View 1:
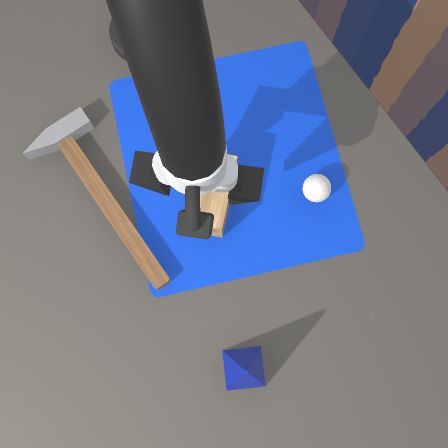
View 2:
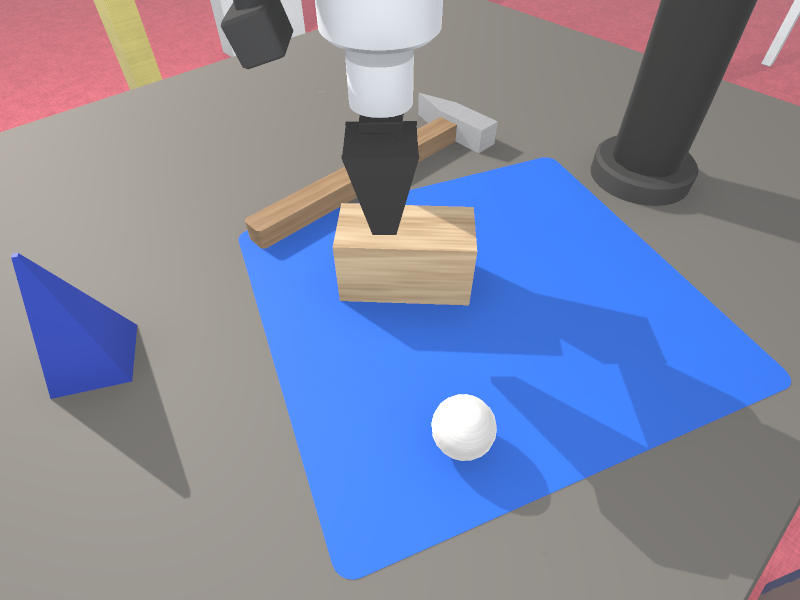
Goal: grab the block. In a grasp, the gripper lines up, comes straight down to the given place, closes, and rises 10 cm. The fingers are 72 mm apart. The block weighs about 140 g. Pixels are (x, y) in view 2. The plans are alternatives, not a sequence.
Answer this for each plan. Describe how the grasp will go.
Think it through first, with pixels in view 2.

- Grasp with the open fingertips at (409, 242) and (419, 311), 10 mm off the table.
Way in: clear.
The fingers overlap it by 44 mm from their tips.
Width at the pads: 49 mm
Once gripped, the pads press on it about 5° from head-on.
Weight: about 140 g
Center of mass: (405, 254), 6 mm horizontally from the middle of where it's gripped
The pads can hold that.
Answer: It's held firmly, and lifts cleanly.

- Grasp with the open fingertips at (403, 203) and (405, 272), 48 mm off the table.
Way in: clear.
The fingers overlap it by 5 mm from their tips.
Width at the pads: 47 mm
Once gripped, the pads press on it head-on.
Weight: about 140 g
Center of mass: (405, 254), 1 mm horizontally from the middle of where it's gripped
The pads can hold that.
Answer: It's held firmly, and lifts cleanly.

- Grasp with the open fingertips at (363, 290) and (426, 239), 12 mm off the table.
Way in: a finger hits the block at (349, 248).
Answer: A finger hits the block on the way in.

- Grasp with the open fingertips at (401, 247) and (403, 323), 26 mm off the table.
Way in: a finger hits the block at (412, 214).
Answer: A finger hits the block on the way in.

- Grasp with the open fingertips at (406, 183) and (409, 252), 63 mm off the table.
Way in: clear.
Between the pads: nothing. They close 10 mm short of it.
Answer: The fingers miss it, and close on air.
